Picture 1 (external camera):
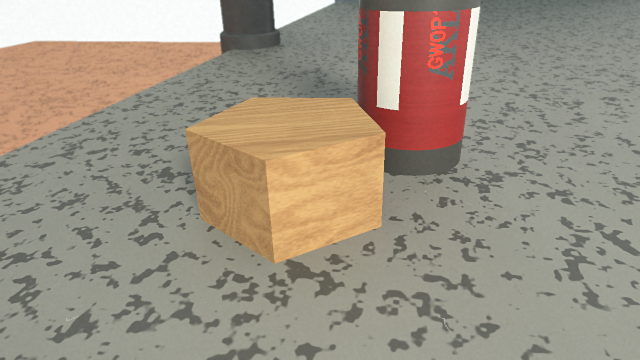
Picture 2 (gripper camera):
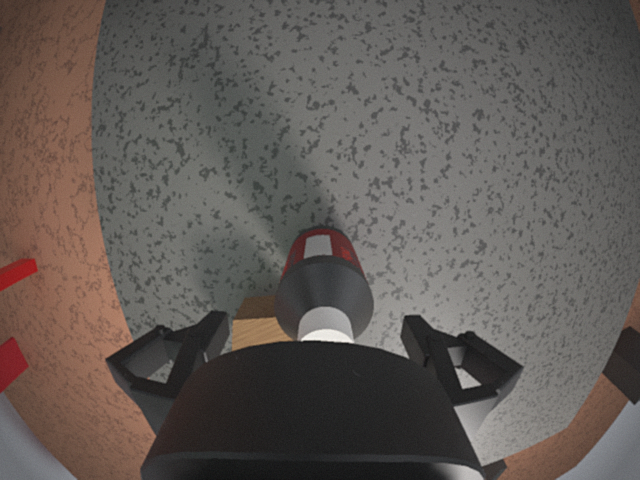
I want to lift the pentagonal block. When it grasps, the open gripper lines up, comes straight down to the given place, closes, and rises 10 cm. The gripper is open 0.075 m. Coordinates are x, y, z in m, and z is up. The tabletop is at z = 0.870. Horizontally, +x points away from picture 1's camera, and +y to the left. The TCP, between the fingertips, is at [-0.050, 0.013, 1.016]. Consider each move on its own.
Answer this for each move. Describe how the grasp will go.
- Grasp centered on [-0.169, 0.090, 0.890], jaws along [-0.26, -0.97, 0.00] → A finger catches its edge, and pushes it aside.
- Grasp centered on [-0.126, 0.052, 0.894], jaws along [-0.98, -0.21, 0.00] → It's held firmly, and lifts cleanly.
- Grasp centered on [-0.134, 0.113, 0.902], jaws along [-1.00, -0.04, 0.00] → It slips out as the fingers close.
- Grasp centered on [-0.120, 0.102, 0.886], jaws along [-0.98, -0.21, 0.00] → A finger hits the pentagonal block on the way in.
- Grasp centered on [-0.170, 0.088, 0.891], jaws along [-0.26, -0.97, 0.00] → It slips out as the fingers close.
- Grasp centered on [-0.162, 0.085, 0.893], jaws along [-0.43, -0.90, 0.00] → A finger hits the pentagonal block on the way in.
